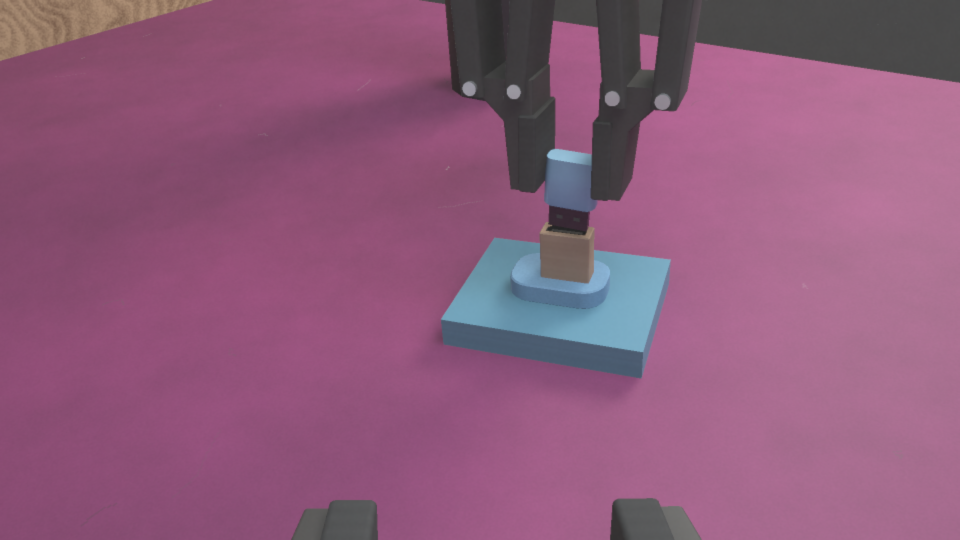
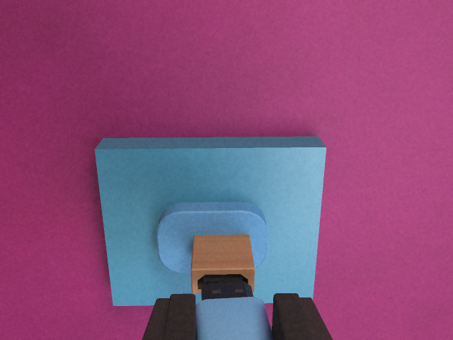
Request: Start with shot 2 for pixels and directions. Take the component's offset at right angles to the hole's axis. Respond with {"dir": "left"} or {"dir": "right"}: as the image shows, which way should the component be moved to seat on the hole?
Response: {"dir": "left"}

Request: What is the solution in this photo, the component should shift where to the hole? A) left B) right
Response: A

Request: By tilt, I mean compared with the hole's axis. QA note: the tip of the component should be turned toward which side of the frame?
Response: Right

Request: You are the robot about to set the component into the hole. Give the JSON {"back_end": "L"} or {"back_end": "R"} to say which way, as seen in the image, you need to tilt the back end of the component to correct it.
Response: {"back_end": "L"}
